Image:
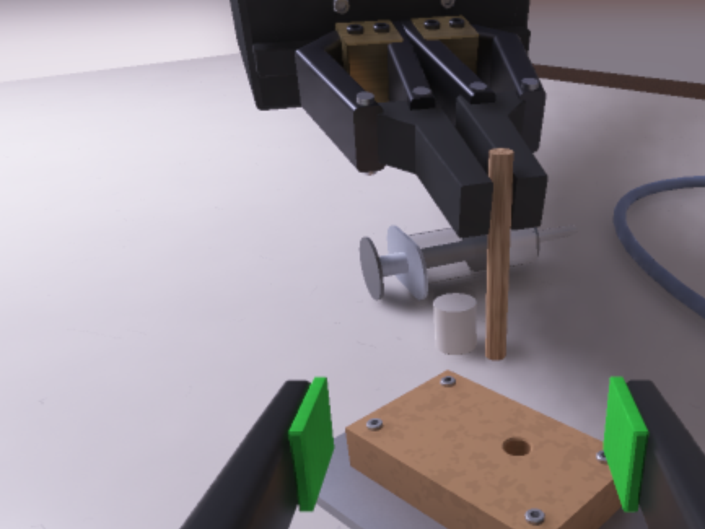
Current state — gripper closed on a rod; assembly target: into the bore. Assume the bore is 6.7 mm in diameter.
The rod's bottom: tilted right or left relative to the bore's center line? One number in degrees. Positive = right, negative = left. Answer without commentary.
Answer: -1.1
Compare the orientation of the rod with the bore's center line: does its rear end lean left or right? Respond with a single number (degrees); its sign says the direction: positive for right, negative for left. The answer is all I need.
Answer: 1.1
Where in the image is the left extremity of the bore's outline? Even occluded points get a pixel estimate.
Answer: (504, 446)
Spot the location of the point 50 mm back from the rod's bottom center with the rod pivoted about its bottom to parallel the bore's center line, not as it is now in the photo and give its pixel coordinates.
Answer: (496, 168)
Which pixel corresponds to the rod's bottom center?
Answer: (495, 355)
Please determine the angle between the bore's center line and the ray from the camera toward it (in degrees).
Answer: 52.6°
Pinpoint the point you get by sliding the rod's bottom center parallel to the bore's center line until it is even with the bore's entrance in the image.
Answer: (495, 386)
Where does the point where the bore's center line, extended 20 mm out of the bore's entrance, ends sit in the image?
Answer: (519, 377)
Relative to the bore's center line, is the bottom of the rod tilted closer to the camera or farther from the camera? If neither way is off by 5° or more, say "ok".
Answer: ok
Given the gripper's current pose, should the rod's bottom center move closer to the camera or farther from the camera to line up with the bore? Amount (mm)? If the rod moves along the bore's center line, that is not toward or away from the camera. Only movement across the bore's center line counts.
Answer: Closer, 27.3 mm
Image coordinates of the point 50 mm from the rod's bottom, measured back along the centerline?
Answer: (500, 169)
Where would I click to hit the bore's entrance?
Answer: (517, 446)
